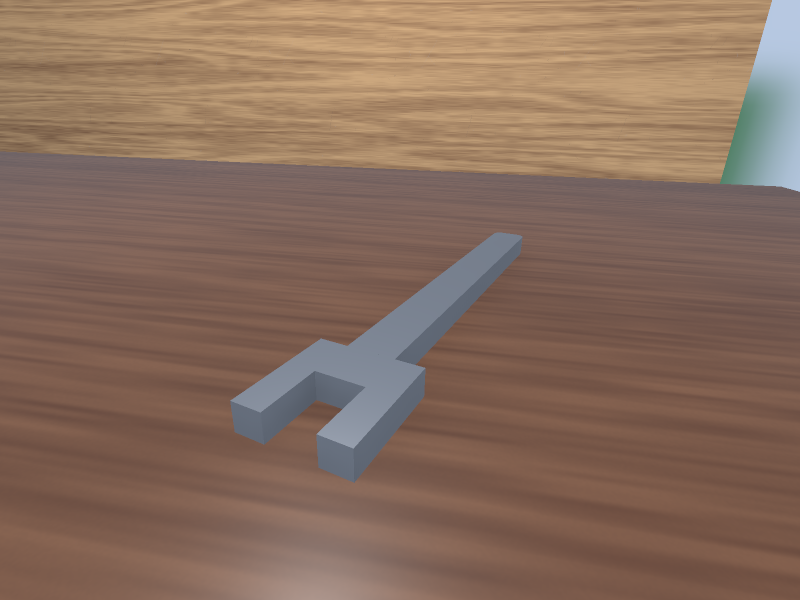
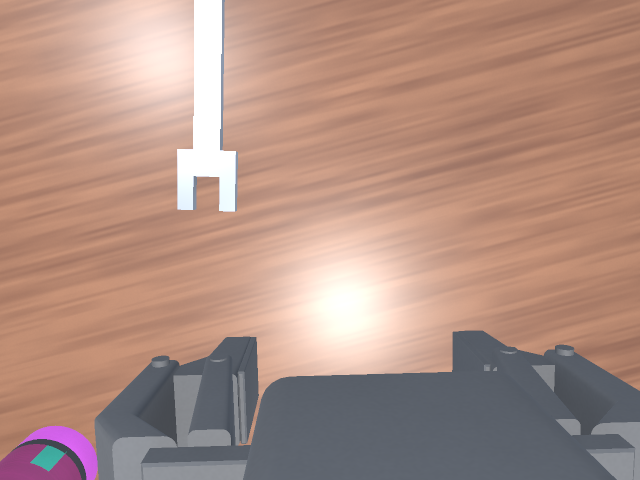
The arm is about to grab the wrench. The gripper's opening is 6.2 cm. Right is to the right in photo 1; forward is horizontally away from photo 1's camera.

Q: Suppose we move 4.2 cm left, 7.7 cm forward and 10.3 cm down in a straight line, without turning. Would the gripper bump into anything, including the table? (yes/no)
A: no
